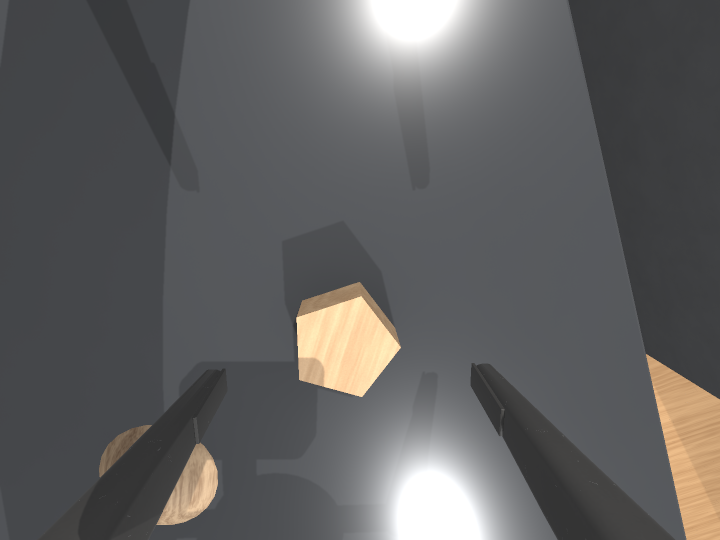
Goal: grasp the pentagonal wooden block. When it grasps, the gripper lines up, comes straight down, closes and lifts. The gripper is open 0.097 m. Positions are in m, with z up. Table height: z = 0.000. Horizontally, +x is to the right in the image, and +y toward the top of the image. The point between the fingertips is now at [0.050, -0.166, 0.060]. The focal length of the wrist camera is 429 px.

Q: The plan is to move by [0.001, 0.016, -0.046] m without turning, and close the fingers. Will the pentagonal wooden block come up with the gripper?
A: Yes.

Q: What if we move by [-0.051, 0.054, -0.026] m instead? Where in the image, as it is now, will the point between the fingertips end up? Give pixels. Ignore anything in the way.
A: [227, 233]

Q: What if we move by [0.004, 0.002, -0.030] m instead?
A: [357, 341]

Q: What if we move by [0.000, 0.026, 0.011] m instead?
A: [348, 324]

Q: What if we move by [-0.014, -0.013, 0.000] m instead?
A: [315, 406]

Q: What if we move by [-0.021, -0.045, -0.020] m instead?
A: [305, 444]

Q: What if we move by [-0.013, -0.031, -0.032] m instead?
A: [322, 403]

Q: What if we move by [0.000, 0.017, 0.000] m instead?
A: [349, 335]
